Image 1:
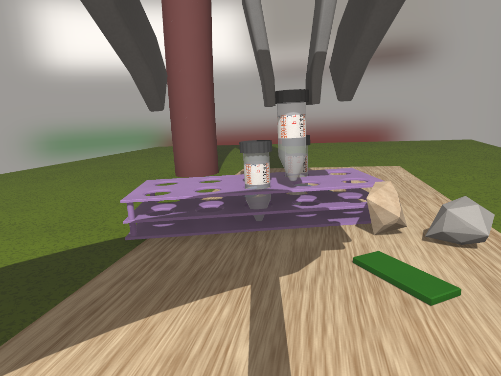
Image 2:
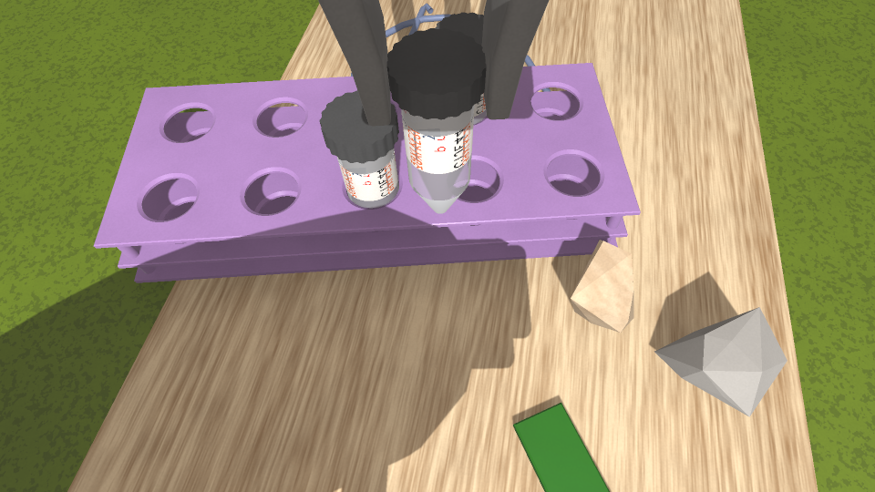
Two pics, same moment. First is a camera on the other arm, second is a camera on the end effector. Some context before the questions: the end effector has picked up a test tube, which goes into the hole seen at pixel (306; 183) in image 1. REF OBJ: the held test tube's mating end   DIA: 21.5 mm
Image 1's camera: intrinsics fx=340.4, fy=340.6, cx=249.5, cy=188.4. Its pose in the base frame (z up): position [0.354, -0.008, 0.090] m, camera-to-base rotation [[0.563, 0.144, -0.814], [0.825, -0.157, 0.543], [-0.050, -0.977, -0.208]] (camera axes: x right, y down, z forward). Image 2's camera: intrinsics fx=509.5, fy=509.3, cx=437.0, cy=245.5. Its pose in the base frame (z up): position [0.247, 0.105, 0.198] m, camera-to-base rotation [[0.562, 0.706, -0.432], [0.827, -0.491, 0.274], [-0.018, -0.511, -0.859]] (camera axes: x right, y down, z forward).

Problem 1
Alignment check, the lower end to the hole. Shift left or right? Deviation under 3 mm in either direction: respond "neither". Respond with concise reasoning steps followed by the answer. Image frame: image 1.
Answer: Lower end at (293, 180), hole at (306, 183)
Gap along the axis ≈ 7.2 mm
Pushed straight in, it lands at (293, 188)
Its miss has a component of 13.1 px left
Scale that way ≈ 1.23 px/mm
Offset = 13.1 / 1.23 = 10.7 mm
=> right

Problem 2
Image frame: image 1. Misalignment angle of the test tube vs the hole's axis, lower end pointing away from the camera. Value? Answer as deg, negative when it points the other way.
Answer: 0

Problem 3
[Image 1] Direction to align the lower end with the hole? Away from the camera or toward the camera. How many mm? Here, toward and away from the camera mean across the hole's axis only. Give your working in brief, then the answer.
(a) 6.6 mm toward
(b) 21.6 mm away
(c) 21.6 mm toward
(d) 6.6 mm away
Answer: Image 1: lower end at (293, 180), hole at (306, 183)
Image 2: lower end at (440, 208), hole at (473, 178)
Let g be the gap along the axis, d the offset away from image 1's camera, and s the offset to the right in image 1
s ≈ -10.7 mm
In image 1 it looks 2.8 mm out along the axis: 0.98 g + 0.2 d = 2.8
In image 2 it looks -11.9 mm out along the axis: 0.62 g + 0.78 d - 0.04 s = -11.9
Solving: g = 7.3 mm, d = -21.6 mm
=> b
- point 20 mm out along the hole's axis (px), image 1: (305, 159)
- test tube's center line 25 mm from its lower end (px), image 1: (292, 148)
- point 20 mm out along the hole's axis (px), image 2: (475, 145)
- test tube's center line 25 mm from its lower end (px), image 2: (439, 165)
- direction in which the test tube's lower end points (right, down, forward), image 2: [0.02, 0.52, 0.85]
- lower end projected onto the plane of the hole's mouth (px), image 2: (440, 218)

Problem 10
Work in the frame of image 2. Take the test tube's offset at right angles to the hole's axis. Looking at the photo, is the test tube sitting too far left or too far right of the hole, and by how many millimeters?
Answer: Too far left, 12.7 mm

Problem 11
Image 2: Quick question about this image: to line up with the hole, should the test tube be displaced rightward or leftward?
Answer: It should be displaced rightward.

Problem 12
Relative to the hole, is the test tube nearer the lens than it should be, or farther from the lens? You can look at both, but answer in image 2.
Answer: Nearer

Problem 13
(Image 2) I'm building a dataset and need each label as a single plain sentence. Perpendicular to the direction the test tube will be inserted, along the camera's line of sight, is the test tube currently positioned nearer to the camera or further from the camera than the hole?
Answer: It is positioned nearer to the camera.
